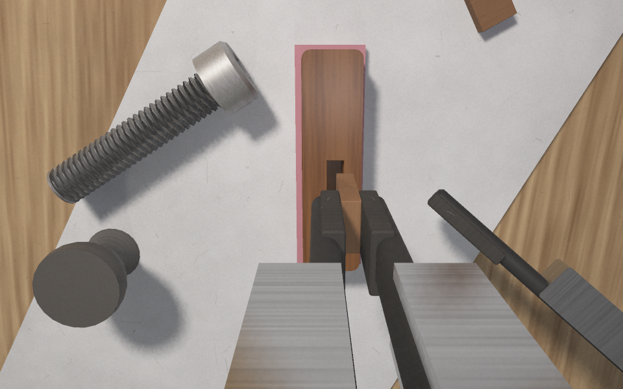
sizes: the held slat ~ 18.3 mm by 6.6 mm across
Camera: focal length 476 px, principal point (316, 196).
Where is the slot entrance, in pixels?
(335, 180)

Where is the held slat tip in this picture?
(344, 195)

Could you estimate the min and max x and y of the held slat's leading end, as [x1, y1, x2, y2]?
[335, 173, 352, 216]

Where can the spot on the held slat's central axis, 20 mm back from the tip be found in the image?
(347, 210)

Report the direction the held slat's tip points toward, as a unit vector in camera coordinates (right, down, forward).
[0.00, -0.28, 0.96]

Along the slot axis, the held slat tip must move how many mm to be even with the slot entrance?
Hard to tell when looking along the axis: probably 25 to 50 mm. A look from the side would settle it.

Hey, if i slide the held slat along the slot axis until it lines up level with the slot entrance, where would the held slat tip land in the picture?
(335, 175)

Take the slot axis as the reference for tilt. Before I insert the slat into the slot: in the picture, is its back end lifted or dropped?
Dropped

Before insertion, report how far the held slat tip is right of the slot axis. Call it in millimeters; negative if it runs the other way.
0

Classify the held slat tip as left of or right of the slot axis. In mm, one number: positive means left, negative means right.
0

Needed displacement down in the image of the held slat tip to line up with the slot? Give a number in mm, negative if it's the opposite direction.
3

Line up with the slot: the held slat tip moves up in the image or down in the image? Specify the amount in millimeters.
3 mm down

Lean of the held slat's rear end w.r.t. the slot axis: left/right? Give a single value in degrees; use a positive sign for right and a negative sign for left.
-2

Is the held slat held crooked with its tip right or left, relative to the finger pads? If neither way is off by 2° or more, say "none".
none
